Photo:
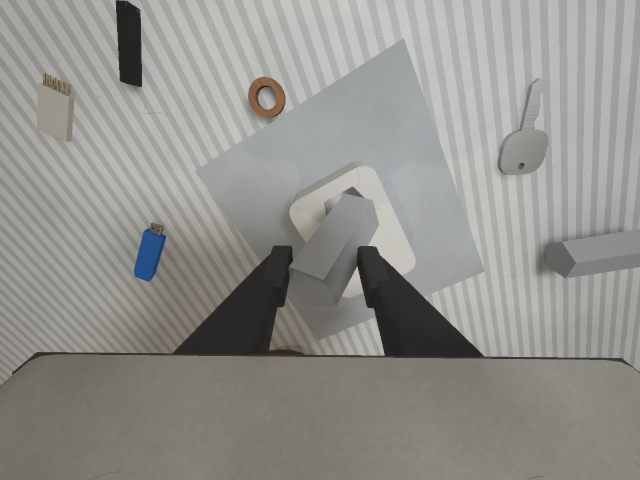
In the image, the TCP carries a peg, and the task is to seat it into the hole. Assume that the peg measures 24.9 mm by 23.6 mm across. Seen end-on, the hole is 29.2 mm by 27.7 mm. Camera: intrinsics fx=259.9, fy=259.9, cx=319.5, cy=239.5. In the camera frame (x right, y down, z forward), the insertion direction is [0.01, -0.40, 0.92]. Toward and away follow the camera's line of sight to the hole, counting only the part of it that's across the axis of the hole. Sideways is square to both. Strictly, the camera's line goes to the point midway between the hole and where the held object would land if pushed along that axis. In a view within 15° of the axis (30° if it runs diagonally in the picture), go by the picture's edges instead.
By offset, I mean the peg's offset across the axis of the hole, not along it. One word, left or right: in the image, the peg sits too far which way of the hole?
right
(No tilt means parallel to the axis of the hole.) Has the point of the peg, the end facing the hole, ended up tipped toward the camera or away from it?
Toward the camera
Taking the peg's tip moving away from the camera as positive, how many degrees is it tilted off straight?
-11°
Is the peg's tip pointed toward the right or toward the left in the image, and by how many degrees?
Toward the right, 33°
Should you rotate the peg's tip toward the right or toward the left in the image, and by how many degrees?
Toward the left, 33°
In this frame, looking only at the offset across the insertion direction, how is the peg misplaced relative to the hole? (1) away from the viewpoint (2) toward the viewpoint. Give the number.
2
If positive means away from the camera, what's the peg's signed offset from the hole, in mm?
-1.1 mm
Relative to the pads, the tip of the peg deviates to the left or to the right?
right
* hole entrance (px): (348, 213)
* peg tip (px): (357, 212)
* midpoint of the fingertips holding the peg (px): (324, 254)
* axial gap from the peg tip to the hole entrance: 8.4 mm
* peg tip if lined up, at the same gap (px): (349, 217)
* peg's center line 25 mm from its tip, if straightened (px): (364, 230)
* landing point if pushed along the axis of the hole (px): (355, 208)
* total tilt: 35°
